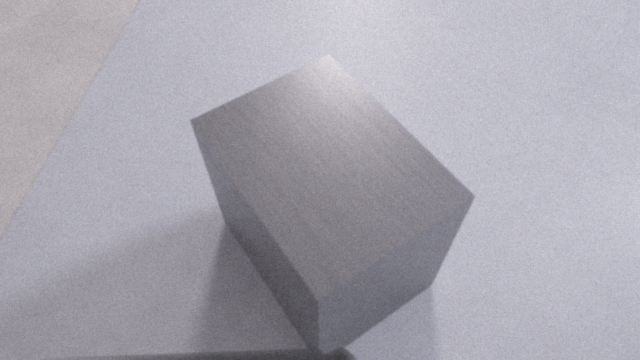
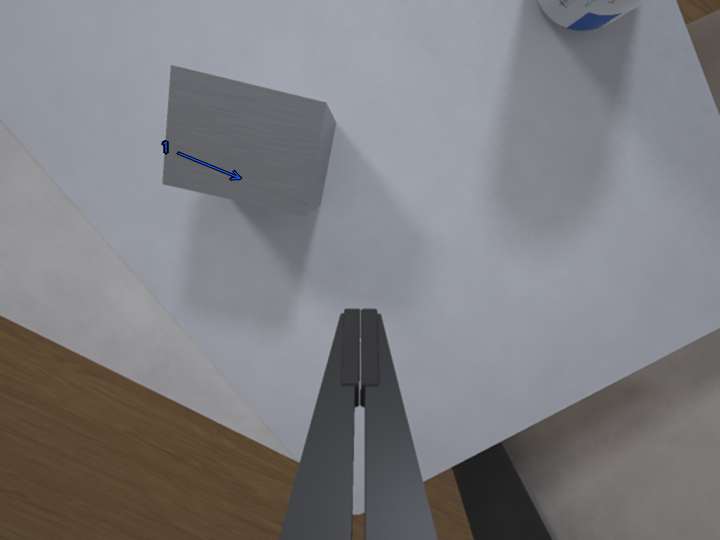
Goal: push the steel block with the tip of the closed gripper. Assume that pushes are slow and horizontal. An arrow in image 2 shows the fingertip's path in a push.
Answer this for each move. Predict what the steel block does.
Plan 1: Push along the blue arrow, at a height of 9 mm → It slides, and turns counterclockwise by about 30° (seen from above).
